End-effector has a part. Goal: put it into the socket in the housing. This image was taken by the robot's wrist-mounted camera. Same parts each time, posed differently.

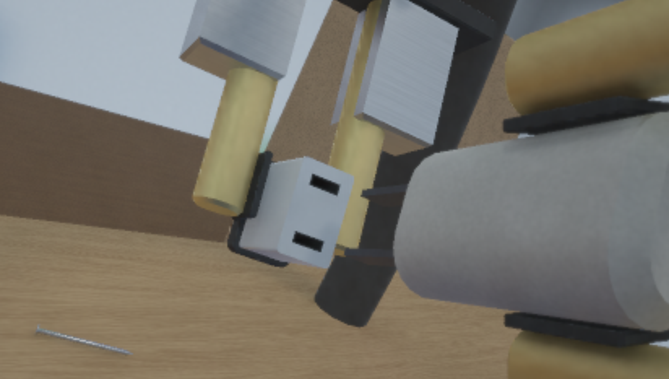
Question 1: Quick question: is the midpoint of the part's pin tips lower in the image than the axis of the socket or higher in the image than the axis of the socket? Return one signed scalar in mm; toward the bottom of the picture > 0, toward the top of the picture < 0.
2.8

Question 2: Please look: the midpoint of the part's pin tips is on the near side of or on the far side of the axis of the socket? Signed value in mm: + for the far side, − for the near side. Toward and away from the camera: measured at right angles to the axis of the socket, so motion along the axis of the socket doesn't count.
7.8

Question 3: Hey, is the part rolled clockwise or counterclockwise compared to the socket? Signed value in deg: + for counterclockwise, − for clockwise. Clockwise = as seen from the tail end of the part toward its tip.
-2
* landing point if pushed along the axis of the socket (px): (347, 226)

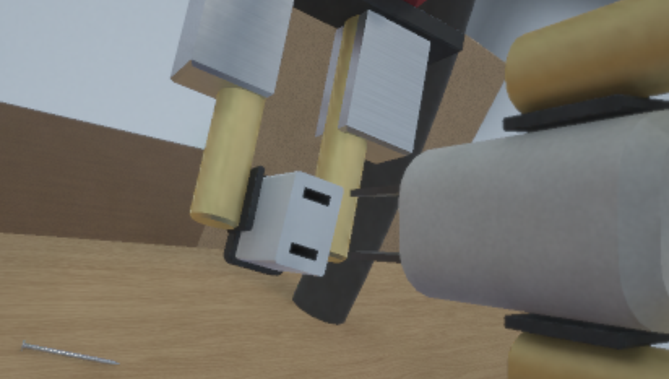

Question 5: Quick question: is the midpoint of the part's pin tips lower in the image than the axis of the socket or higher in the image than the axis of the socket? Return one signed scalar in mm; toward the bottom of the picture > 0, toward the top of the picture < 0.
0.2

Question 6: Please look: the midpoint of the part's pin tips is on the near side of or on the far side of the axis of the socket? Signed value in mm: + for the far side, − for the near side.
4.6

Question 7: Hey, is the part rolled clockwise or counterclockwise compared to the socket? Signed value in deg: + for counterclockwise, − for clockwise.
16
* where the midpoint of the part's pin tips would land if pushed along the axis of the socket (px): (327, 224)

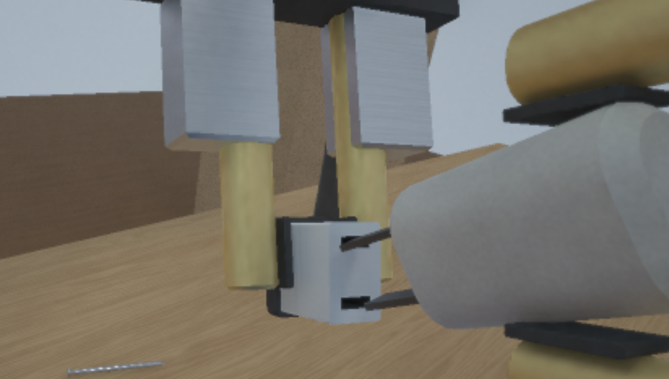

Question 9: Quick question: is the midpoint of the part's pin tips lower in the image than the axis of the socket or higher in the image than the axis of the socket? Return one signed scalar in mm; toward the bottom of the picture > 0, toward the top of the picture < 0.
0.0

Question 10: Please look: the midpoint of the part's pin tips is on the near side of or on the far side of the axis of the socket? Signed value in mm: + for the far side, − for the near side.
-0.3

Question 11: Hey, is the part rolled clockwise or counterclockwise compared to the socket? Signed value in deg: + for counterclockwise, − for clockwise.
18
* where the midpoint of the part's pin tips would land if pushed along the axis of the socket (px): (354, 272)

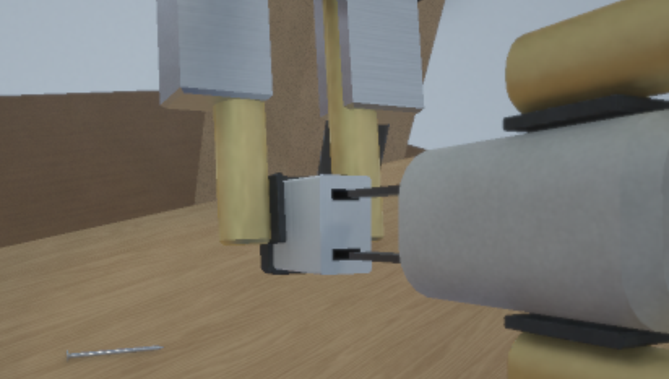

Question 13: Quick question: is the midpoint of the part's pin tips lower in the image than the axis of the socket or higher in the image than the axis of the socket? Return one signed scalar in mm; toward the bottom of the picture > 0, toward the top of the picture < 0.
0.0

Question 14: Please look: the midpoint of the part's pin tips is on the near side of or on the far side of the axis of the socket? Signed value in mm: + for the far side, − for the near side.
0.0

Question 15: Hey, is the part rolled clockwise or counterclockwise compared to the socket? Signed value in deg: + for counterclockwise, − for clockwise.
0
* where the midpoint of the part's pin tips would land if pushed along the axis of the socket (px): (346, 224)

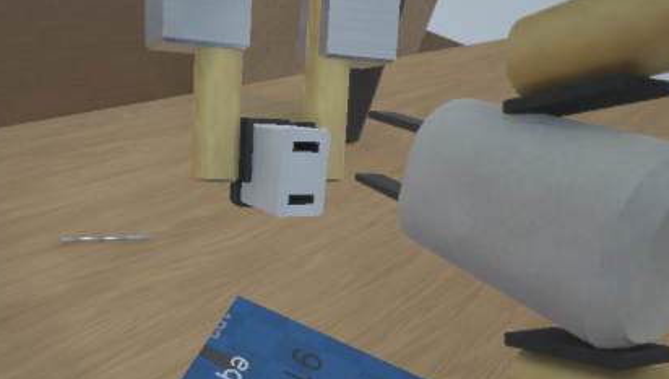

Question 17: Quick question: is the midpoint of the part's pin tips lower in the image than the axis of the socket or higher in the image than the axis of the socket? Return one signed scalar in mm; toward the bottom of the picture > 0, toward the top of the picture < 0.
-8.8

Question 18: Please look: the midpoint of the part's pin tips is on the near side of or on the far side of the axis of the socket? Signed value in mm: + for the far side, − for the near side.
0.2

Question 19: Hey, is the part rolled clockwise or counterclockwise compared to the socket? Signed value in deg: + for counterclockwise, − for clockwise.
-1
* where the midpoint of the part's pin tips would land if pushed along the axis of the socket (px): (312, 137)

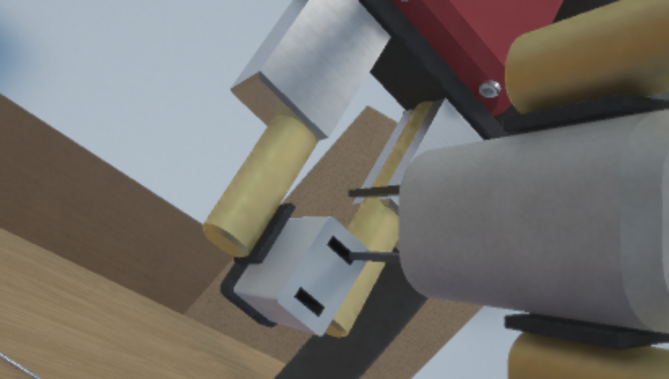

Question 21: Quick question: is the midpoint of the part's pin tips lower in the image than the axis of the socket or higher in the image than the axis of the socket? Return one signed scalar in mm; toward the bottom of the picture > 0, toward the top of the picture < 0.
-10.9

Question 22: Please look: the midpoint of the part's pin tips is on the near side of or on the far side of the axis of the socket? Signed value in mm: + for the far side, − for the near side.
7.5

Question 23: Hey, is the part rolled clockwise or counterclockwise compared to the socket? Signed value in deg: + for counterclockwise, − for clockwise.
38
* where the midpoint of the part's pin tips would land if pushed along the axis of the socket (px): (358, 224)

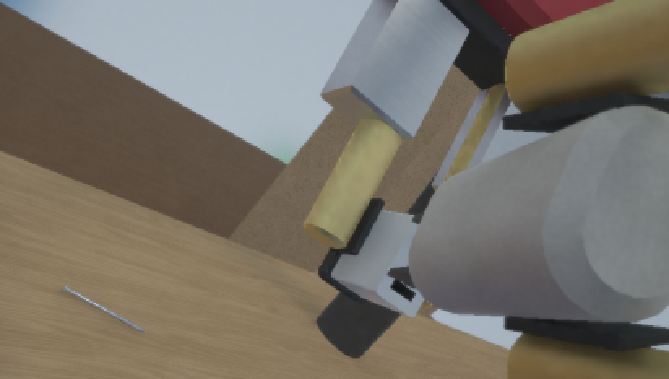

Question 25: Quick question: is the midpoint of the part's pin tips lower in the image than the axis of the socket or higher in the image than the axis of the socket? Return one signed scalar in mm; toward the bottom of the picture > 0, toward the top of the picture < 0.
-3.1

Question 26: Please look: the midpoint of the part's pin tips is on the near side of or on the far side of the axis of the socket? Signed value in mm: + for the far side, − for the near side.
-11.0

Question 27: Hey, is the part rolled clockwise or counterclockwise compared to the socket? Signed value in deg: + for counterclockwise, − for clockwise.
3
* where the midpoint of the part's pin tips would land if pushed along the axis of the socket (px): (382, 244)

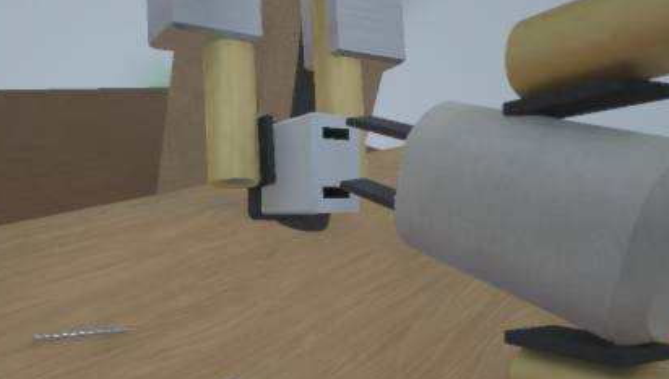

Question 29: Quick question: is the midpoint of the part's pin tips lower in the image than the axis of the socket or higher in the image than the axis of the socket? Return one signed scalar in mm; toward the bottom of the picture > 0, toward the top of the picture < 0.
-1.7

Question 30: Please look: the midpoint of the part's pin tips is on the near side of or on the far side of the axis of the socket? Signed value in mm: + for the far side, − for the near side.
-2.3

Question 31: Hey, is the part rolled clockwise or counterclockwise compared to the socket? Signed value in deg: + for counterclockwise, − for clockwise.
8
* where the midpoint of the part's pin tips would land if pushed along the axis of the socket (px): (326, 156)
